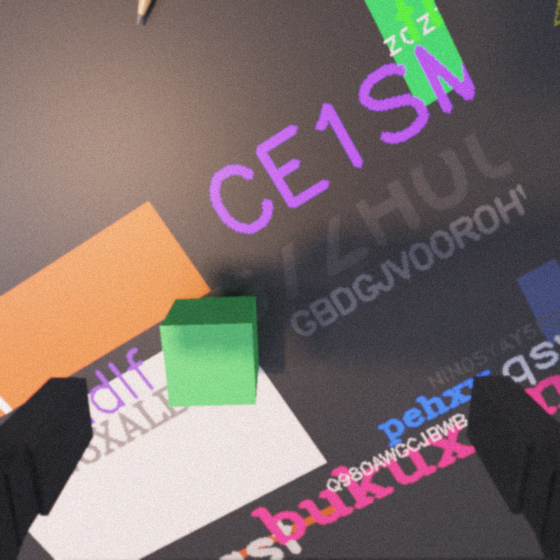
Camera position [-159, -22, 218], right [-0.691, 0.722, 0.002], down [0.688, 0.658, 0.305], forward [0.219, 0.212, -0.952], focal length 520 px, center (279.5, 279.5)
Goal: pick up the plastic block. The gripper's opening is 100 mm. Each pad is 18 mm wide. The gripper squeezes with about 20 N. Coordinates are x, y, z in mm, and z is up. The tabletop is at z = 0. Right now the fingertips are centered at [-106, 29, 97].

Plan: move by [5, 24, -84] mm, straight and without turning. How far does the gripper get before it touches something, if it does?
About 69 mm

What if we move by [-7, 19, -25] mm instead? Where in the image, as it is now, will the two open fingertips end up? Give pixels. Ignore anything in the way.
[181, 386] and [498, 385]
